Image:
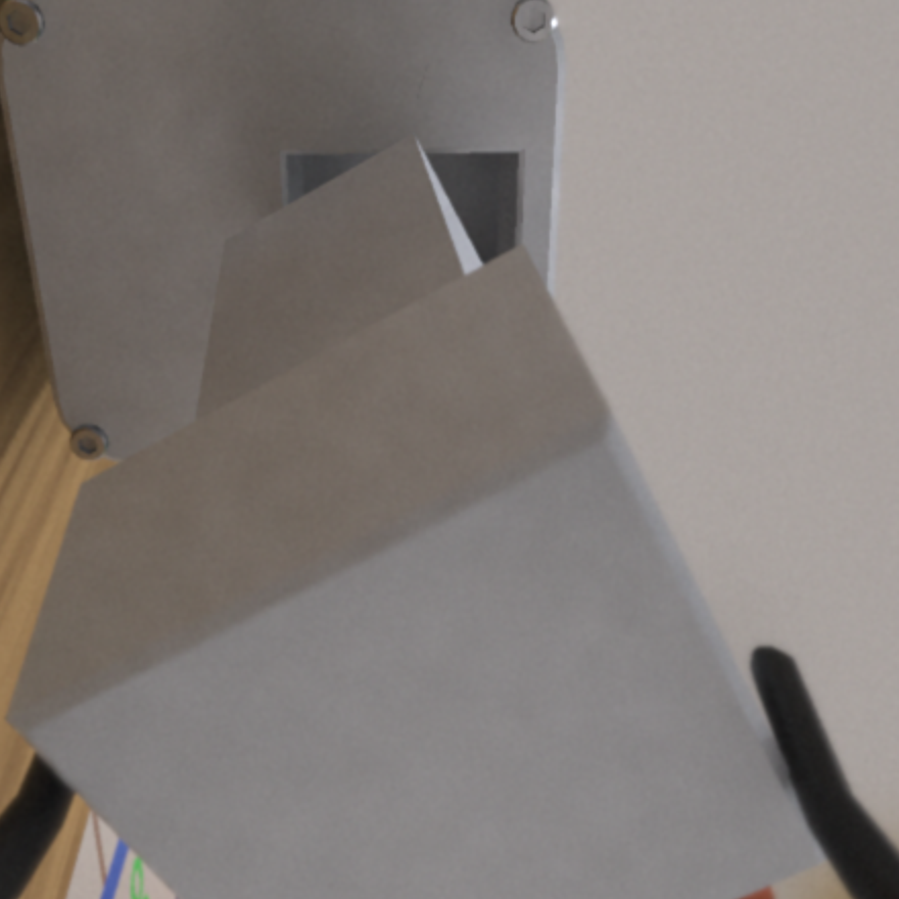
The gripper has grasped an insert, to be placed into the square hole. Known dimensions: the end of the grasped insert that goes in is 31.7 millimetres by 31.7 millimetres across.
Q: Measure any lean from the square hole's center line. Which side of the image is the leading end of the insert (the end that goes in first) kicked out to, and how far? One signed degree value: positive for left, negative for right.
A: 4°
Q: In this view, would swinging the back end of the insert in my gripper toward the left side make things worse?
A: No
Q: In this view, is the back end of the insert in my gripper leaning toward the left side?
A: No
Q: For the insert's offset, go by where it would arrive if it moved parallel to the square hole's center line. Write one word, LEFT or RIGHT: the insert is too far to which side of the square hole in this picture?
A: LEFT
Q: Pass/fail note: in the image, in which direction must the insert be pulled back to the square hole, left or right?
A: Right
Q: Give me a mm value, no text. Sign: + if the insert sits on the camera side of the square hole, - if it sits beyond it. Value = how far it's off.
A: 2.3
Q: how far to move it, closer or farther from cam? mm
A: farther, 2.3 mm
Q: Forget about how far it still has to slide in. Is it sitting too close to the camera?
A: Yes
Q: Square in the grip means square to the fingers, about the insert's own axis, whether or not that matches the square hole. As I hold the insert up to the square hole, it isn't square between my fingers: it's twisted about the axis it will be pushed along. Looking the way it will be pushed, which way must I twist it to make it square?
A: Clockwise
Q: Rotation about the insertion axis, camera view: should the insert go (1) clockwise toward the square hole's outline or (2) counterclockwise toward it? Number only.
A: 1
